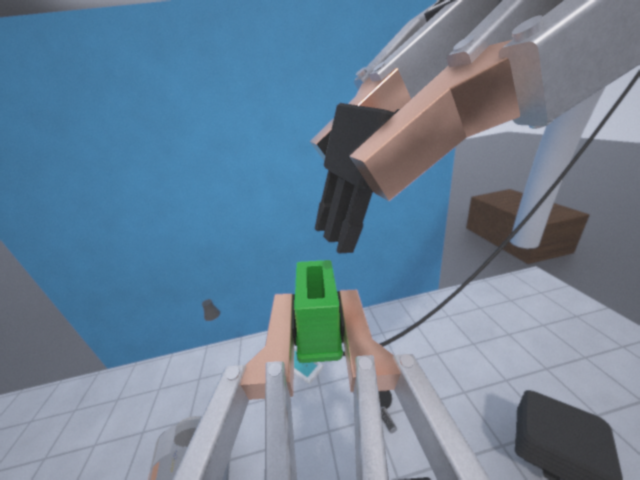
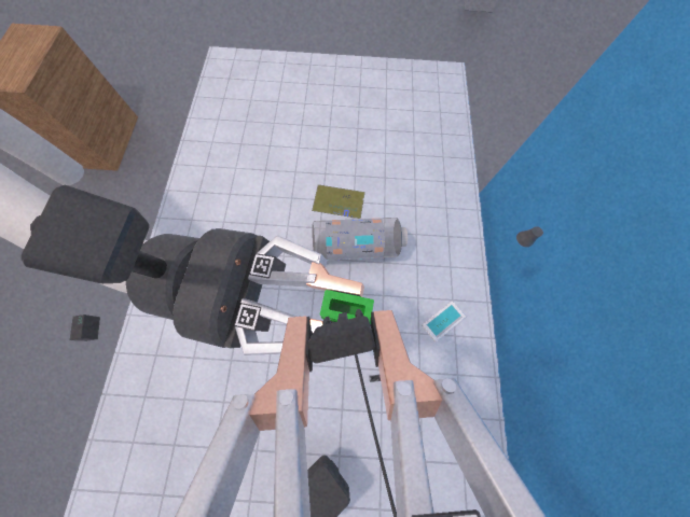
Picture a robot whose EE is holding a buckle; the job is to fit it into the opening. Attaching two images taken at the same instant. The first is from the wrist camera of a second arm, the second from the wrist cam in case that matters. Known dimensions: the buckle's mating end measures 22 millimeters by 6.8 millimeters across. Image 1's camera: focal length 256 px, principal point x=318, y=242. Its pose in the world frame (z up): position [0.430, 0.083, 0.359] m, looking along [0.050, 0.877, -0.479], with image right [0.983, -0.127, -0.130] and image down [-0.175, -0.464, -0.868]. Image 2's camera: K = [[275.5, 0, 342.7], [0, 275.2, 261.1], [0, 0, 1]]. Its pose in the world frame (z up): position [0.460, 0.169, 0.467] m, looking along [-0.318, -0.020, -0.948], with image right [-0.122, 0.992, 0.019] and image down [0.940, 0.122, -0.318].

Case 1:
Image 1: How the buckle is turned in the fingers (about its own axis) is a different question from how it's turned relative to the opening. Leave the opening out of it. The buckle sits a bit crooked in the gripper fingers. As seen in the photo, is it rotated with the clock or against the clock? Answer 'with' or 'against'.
against
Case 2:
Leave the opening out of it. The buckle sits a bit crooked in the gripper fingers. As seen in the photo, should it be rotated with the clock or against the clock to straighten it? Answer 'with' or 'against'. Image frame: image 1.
with
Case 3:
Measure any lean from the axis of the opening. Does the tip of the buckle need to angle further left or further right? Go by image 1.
Further right
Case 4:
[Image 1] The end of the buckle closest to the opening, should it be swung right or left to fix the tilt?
It should be swung right.
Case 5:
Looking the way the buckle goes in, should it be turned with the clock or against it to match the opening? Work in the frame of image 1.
With it
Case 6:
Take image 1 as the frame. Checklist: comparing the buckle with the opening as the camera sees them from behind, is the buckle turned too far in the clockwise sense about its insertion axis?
No
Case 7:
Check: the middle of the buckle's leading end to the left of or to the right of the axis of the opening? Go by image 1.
Right
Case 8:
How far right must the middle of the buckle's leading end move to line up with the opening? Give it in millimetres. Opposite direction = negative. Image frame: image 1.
-7.8
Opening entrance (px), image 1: x=315, y=280
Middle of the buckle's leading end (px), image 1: x=332, y=240
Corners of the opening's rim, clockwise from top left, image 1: x=306, y=266, x=322, y=265, x=325, y=298, x=306, y=299
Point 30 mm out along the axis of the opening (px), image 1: x=311, y=215
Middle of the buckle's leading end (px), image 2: x=344, y=318
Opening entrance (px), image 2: x=347, y=307
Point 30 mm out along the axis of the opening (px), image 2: x=347, y=303
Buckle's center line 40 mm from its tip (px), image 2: x=341, y=340
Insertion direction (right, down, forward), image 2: [0.00, 0.24, 0.97]
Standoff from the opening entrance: 19.4 mm
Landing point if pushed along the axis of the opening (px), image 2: x=344, y=319
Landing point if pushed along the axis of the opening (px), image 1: x=333, y=280
